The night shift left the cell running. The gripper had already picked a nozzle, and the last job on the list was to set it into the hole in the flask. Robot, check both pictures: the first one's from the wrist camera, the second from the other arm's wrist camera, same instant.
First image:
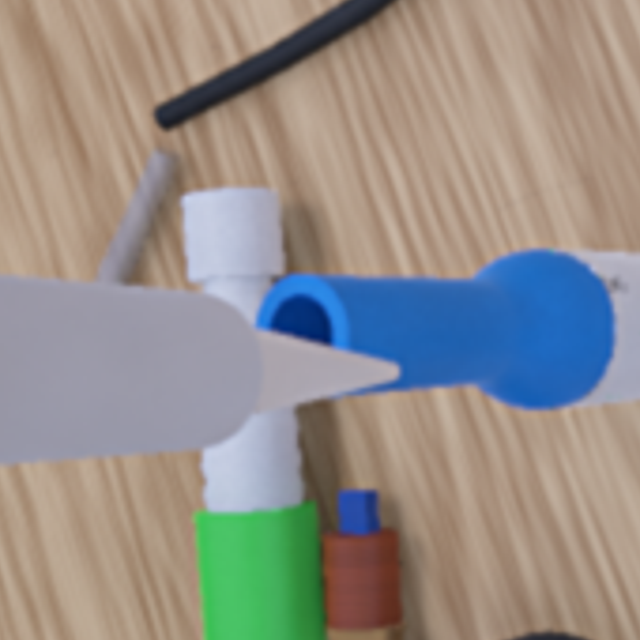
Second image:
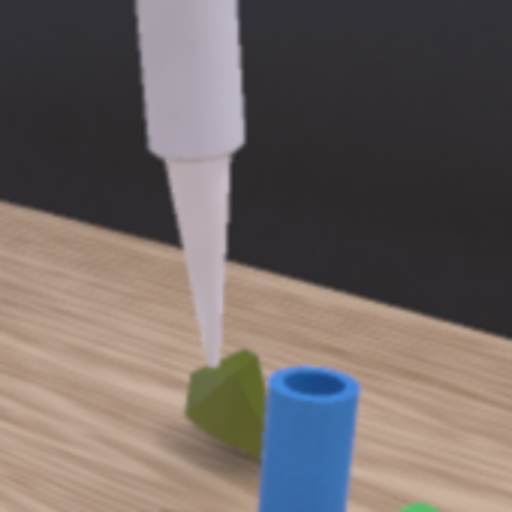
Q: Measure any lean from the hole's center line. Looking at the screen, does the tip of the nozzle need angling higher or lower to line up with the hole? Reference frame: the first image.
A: Higher
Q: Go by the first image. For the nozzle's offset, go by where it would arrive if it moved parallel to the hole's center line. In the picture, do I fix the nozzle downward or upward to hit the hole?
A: Fix it upward in the picture.
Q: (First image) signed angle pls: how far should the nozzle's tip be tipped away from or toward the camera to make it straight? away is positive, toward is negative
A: -10°
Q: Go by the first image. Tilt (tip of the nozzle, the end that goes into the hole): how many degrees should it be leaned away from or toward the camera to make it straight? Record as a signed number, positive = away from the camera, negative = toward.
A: -10°
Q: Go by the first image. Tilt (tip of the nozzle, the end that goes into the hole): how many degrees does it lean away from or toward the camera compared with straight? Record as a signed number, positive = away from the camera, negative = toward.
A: 10°
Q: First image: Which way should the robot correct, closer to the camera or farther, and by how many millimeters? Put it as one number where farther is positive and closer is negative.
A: +18.5 mm
